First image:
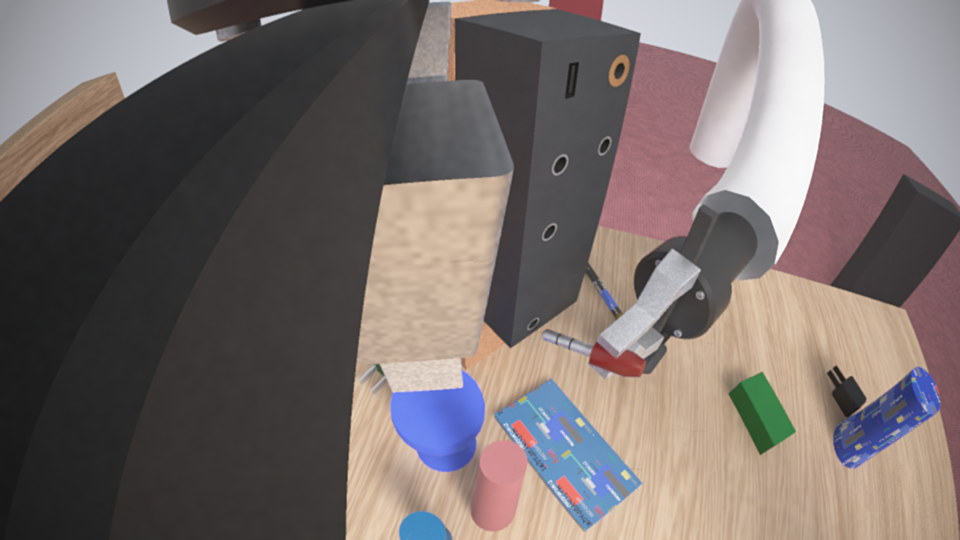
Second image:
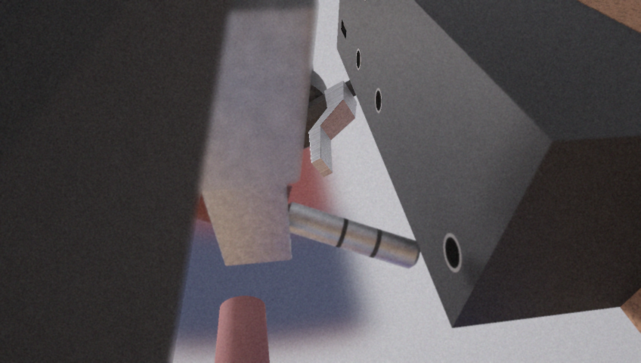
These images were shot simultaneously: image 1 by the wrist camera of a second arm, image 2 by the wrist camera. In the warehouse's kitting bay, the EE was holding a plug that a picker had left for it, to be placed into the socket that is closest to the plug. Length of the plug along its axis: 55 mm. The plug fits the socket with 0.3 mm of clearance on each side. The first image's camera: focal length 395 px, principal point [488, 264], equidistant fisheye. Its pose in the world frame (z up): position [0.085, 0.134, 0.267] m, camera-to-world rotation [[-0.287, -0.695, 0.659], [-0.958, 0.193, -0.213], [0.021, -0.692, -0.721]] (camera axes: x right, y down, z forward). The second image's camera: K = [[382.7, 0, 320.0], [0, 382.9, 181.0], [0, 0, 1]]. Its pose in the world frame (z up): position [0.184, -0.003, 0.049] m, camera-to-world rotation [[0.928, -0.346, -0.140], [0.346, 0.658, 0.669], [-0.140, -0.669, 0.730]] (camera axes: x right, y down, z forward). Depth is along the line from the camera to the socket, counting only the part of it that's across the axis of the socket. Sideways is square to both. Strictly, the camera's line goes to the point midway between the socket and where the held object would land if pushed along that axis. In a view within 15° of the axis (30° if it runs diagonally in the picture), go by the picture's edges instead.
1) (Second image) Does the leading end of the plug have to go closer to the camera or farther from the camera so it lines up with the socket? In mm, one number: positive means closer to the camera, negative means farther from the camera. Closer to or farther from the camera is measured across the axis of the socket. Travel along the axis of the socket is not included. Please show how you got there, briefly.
The second image: tip at [415, 255], socket at [452, 252]
The first image: tip at [544, 333], socket at [533, 323]
Let g be the gap along the axis, d the offset away from the second image's camera, and s the offset downward in the second image
s ≈ -0.1 mm
In the second image it looks 7.6 mm out along the axis: 0.91 g + 0.42 d = 7.6
In the first image it looks 7.8 mm out along the axis: 0.93 g - 0.33 d + 0.16 s = 7.8
Solving: g = 8.4 mm, d = -0.1 mm
=> -0.1
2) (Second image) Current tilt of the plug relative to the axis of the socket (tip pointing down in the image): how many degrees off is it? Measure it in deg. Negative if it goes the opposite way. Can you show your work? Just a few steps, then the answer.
Tip at [415, 255]
20 mm back along its center line: [328, 228]
If it were straight, that would be at [324, 265]
The difference has a component of 35.9 px up in the image
At about 4.77 px/mm, that's 35.9 / 4.77 = 7.5 mm
Its rear end leans asin(7.5 / 20) = 22° that way, so its tip points down in the image
=> 22
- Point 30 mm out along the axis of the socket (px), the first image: [573, 361]
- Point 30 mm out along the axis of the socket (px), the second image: [317, 266]
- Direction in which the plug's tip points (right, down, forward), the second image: [0.95, 0.30, 0.05]
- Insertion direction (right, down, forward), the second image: [0.99, -0.07, 0.12]
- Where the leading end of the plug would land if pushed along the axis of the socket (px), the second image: [452, 252]
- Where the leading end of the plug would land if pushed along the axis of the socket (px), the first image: [533, 323]
